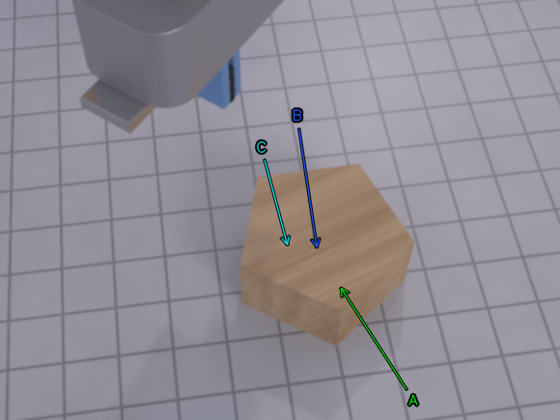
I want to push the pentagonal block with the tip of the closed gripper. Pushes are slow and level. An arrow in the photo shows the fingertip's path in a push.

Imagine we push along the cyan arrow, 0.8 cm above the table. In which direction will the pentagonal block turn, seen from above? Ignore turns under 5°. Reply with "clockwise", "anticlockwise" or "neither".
anticlockwise
